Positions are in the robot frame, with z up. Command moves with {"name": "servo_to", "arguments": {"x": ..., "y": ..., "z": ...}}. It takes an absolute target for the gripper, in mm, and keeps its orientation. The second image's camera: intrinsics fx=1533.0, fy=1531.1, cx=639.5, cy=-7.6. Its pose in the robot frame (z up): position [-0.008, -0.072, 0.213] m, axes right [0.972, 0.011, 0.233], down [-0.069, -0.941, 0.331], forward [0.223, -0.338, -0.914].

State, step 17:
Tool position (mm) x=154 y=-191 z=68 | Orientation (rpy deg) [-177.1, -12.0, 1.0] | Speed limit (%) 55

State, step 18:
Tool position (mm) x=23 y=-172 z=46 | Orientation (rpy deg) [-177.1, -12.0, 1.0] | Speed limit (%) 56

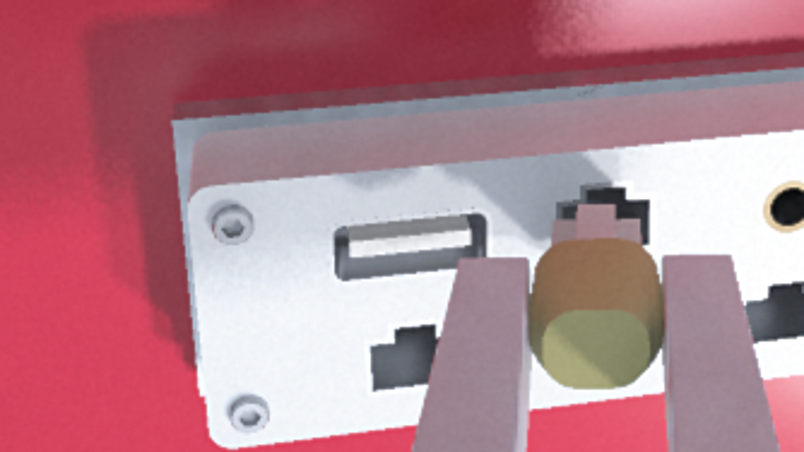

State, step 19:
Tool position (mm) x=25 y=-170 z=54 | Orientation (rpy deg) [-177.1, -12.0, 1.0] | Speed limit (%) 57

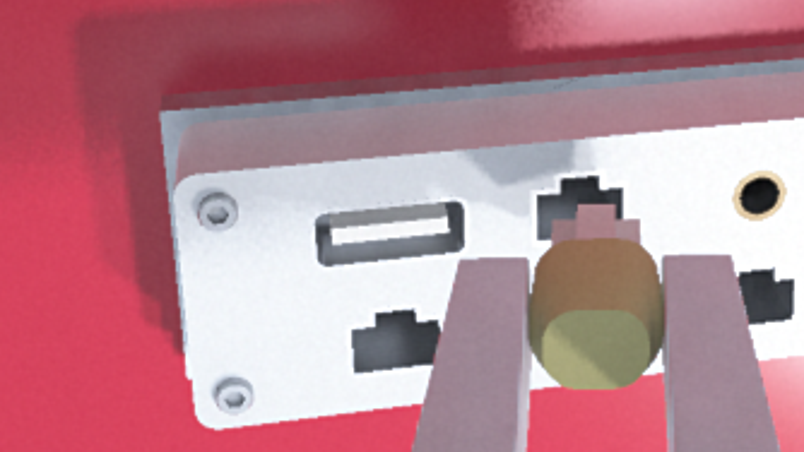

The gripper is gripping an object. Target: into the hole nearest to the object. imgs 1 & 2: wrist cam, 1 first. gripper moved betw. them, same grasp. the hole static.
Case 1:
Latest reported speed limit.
57%

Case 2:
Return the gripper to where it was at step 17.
{"name": "servo_to", "arguments": {"x": 154, "y": -191, "z": 68}}
